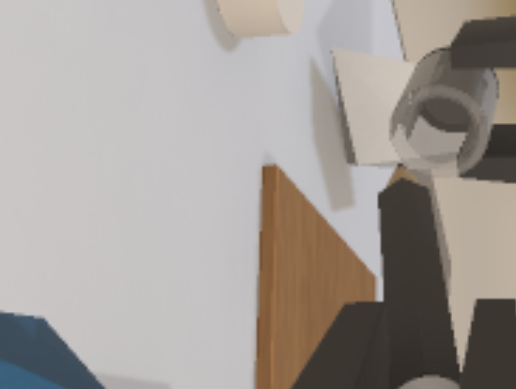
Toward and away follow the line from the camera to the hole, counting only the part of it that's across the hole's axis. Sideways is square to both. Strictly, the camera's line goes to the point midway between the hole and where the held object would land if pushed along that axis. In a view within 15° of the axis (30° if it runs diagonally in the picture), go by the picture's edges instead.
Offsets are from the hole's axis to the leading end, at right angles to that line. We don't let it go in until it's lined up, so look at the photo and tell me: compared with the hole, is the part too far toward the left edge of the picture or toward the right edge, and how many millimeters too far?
Toward the left edge, 4.4 mm
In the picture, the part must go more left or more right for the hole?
More right
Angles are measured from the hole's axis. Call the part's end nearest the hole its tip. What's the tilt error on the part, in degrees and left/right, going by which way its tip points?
10° left
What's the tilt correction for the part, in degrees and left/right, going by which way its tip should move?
10° right
